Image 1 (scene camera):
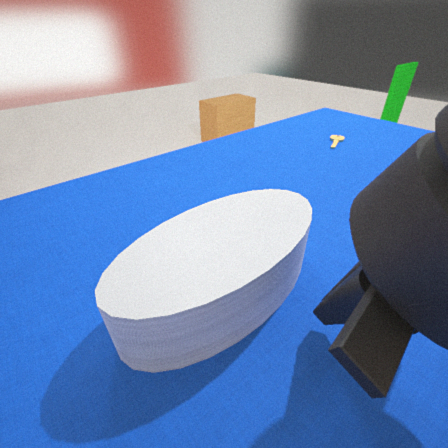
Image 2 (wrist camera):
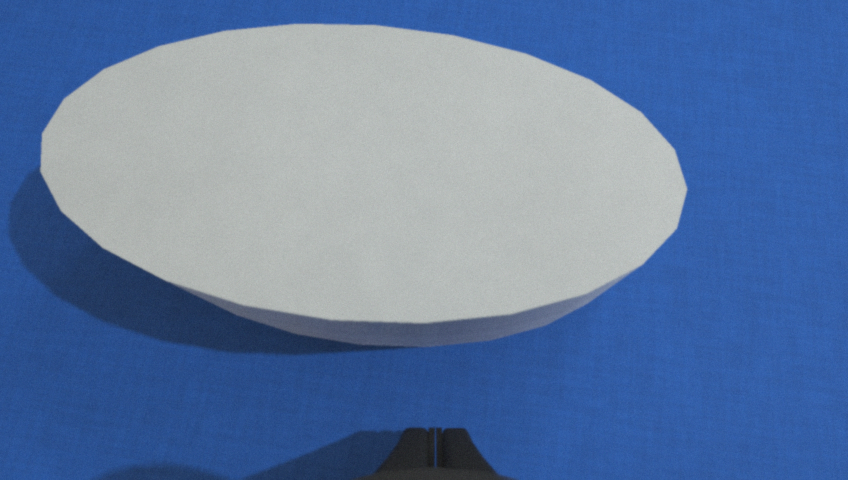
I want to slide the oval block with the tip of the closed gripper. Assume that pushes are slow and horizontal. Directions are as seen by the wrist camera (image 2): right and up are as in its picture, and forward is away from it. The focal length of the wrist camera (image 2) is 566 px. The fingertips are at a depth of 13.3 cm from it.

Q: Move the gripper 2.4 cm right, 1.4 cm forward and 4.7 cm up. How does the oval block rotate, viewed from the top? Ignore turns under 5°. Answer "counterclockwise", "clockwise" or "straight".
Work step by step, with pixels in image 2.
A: The push goes from (435, 444) to (528, 245).
In image 2, it goes mostly up.
The center of mass is at (367, 197). Projected to the push's height, it's at (370, 207).
The push's line passes right of the center of mass.
Pushing up, right of the center of mass, turns it counterclockwise.
Answer: counterclockwise
